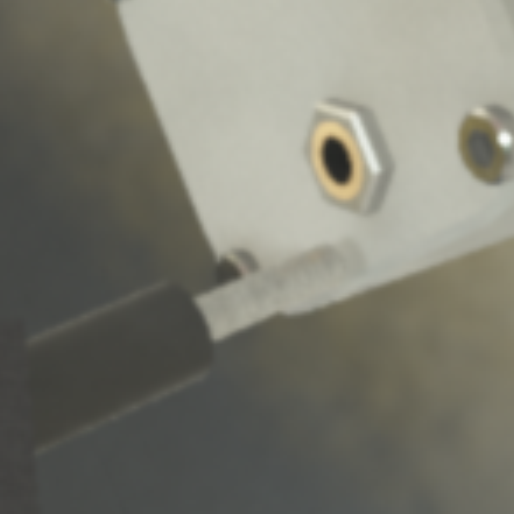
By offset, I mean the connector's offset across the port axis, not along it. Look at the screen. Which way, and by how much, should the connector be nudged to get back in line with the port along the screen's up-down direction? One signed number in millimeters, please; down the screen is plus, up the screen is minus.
-8.6 mm

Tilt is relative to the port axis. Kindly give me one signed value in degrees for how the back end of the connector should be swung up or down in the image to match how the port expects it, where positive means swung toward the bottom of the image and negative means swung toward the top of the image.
-3.6°

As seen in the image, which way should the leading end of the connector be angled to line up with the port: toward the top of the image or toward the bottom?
bottom

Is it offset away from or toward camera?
Away

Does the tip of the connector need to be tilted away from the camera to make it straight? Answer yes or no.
no
